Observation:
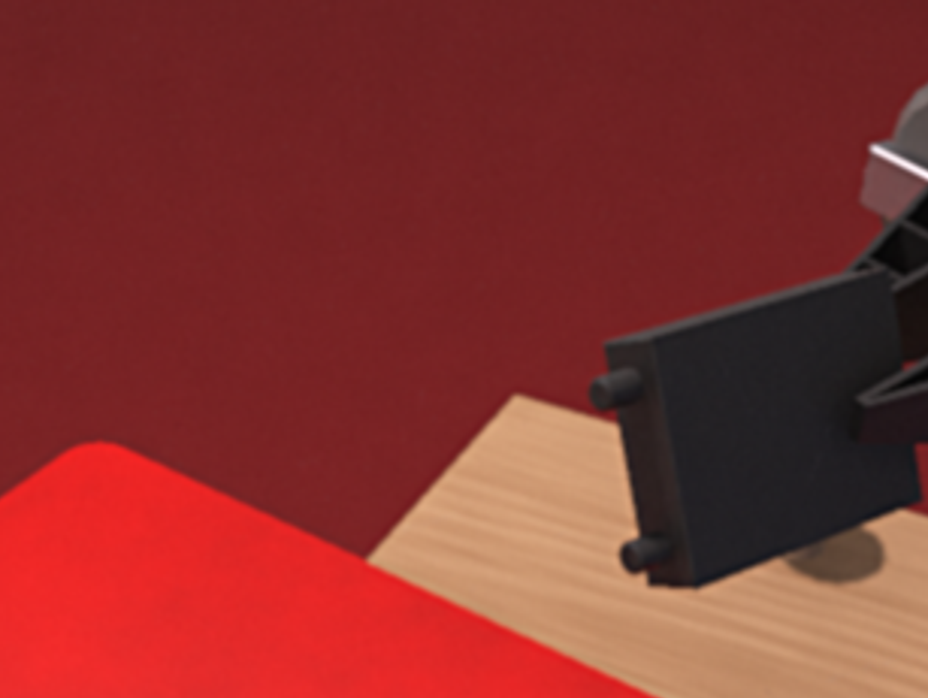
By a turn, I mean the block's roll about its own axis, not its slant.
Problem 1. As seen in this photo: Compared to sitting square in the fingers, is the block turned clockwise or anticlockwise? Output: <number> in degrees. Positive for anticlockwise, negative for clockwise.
30.2

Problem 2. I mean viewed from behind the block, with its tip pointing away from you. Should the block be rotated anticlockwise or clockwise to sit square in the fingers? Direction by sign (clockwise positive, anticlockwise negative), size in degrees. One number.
-30.2

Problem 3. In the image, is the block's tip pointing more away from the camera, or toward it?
toward

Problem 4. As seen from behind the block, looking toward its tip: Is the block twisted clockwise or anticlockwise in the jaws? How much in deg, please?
clockwise, 30.2°

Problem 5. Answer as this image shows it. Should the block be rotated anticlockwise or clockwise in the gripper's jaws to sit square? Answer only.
clockwise
